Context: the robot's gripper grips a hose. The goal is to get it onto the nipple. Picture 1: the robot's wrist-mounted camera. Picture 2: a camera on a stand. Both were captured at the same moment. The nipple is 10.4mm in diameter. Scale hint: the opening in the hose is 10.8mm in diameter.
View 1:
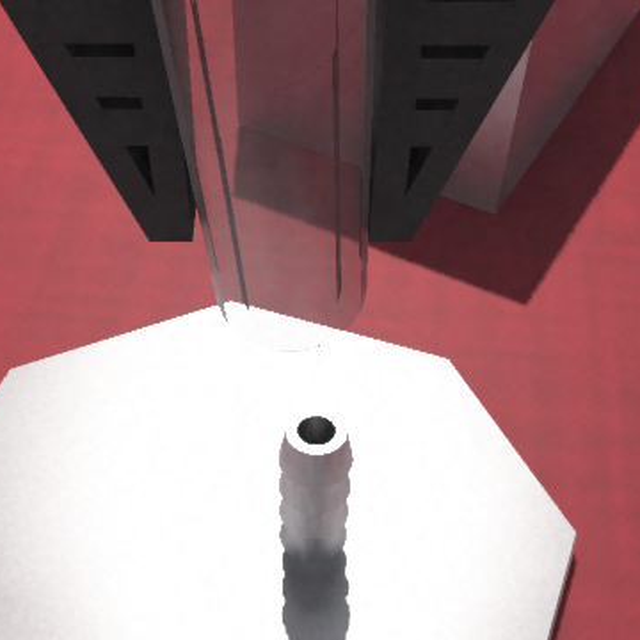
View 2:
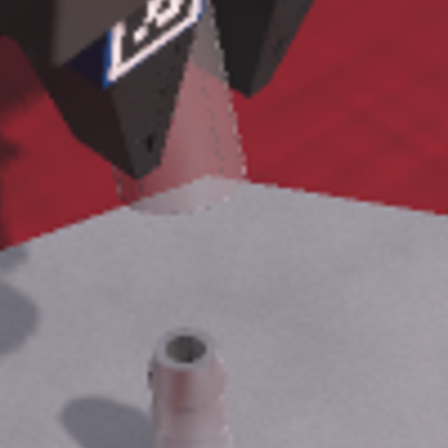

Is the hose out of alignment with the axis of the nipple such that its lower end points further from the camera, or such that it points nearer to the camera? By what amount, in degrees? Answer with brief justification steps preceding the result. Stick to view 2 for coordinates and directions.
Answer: If it were straight, the hose would be seen about 50° from end-on
It's seen about 62° from end-on
Its top leans 62 - 50 = 12° further from the camera, so its lower end points nearer to the camera
Final answer: Nearer, 12°
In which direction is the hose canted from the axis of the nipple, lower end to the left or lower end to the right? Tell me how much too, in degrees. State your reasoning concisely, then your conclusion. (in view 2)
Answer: Lower end at (182, 183)
10 mm back along its center line: (167, 114)
If it were straight, that would be at (178, 122)
The difference has a component of 10.7 px to the left
At about 8.1 px/mm, that's 10.7 / 8.1 = 1.3 mm
Its top leans asin(1.3 / 10) = 7° that way, so its lower end points to the right
Final answer: Right, 7°
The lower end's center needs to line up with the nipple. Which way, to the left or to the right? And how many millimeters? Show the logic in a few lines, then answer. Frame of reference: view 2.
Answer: Lower end at (182, 183), nipple at (185, 349)
Gap along the axis ≈ 24.8 mm
Pushed straight on, it lands at (191, 329)
Its miss has a component of 7.6 px to the right
Scale that way ≈ 7.8 px/mm
Offset = 7.6 / 7.8 = 1.0 mm
Final answer: Left, 1.0 mm
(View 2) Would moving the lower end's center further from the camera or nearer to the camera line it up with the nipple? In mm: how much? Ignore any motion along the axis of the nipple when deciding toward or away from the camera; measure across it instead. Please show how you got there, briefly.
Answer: View 2: lower end at (182, 183), nipple at (185, 349)
View 1: lower end at (291, 286), nipple at (316, 430)
Let g be the gap along the axis, d the offset away from view 2's camera, and s the offset to the right in view 2
s ≈ 1.0 mm
In view 2 it looks 20.8 mm out along the axis: 0.74 g + 0.68 d = 20.8
In view 1 it looks 15.0 mm out along the axis: 0.67 g - 0.54 d + 0.51 s = 15.0
Solving: g = 24.7 mm, d = 3.8 mm
Final answer: Nearer, 3.8 mm
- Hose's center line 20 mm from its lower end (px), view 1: (277, 144)
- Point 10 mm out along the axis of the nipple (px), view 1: (318, 374)
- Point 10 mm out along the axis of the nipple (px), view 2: (181, 291)
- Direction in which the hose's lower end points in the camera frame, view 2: [0.26, 0.89, 0.38]
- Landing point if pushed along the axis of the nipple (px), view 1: (291, 441)
